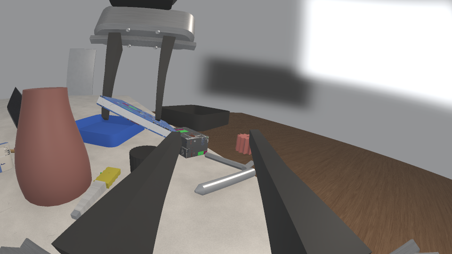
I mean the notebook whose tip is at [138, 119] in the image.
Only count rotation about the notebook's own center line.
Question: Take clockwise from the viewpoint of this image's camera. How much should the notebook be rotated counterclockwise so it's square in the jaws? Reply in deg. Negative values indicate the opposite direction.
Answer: 24
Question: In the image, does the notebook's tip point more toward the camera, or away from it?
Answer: Toward
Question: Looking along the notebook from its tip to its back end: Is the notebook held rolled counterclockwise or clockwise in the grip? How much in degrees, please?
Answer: Clockwise, 24 degrees
